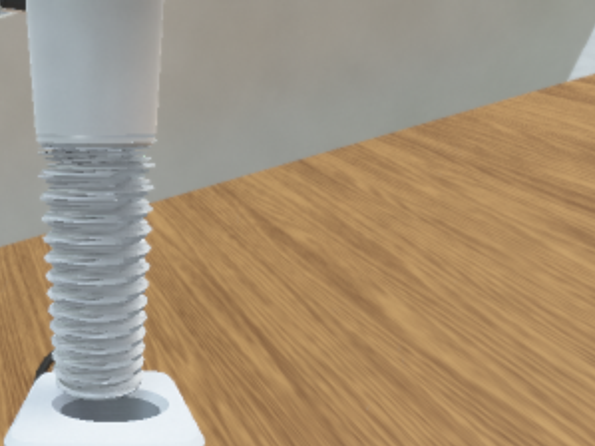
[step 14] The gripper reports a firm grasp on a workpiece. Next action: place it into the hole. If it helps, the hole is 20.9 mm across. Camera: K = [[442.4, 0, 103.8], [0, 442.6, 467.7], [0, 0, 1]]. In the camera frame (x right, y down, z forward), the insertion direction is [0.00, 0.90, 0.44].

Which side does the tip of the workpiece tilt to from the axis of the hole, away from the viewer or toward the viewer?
Away
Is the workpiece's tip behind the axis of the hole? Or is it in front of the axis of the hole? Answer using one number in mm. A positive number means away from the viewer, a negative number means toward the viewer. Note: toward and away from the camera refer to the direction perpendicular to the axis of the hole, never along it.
9
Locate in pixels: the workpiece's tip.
(98, 380)
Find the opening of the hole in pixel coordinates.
(110, 402)
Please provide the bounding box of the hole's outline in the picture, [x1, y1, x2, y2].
[59, 388, 160, 419]
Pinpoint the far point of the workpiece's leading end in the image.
(99, 363)
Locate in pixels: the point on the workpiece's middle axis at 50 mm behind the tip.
(95, 84)
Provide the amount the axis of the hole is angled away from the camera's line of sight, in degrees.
72°
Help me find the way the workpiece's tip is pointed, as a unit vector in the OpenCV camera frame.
[0.00, 0.79, 0.62]
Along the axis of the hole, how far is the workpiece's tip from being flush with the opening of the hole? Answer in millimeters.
2 mm
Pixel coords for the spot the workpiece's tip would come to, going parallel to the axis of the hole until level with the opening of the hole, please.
(98, 390)
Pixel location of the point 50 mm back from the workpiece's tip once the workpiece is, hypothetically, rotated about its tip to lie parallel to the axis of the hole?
(97, 97)
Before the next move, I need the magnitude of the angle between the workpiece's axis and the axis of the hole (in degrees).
12°
